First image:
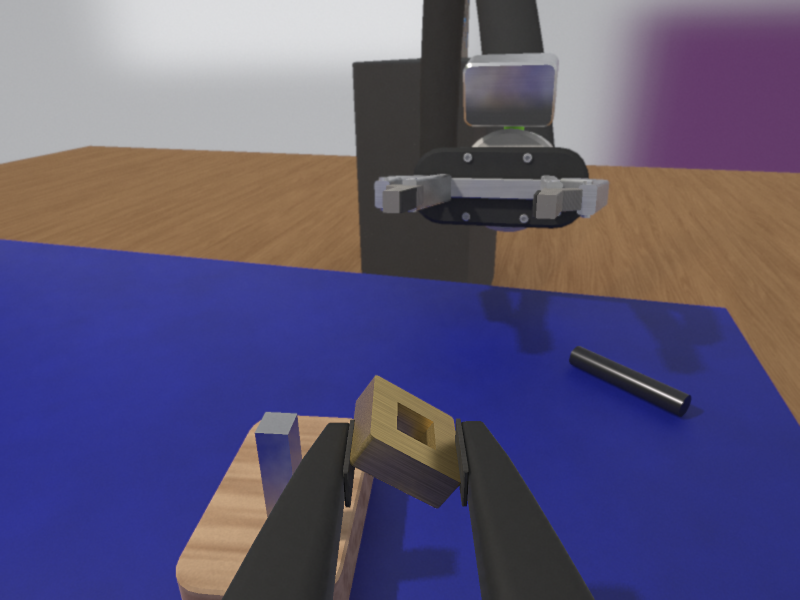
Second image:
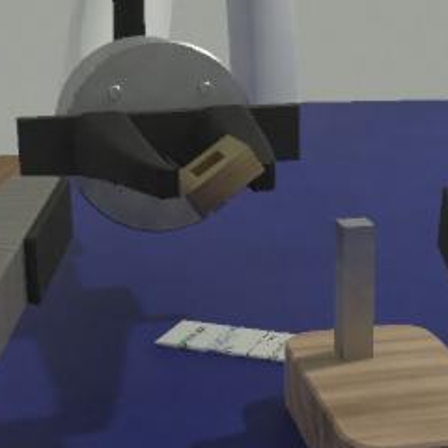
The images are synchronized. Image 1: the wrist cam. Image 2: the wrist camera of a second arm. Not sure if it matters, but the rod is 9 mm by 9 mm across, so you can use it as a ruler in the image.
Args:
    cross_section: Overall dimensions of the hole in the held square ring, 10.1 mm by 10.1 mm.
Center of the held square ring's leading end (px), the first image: (394, 451)
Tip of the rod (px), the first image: (276, 422)
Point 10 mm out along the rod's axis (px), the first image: (272, 391)
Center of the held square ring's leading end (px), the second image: (224, 186)
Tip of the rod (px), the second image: (354, 222)
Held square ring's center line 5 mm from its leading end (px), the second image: (214, 173)
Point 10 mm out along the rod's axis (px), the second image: (355, 187)
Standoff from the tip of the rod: 8.4 mm
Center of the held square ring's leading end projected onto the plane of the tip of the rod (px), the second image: (224, 214)
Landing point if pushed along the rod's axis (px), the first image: (395, 480)
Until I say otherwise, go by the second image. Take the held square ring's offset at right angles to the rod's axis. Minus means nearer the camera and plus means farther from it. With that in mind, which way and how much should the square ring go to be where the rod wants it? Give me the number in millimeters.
-10.3 mm
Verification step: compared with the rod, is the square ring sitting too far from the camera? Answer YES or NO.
YES
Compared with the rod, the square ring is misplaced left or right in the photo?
Left
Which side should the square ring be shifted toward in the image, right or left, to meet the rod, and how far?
Right, 37.7 mm
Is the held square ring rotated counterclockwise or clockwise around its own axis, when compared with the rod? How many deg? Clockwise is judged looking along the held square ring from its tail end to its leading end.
Counterclockwise, 6°
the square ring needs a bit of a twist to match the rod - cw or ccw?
cw
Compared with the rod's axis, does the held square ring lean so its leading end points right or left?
Right
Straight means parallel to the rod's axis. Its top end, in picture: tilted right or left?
left
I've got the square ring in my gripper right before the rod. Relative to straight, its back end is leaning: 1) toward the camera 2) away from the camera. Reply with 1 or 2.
1
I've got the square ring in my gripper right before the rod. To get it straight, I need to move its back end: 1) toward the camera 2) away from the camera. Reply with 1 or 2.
2
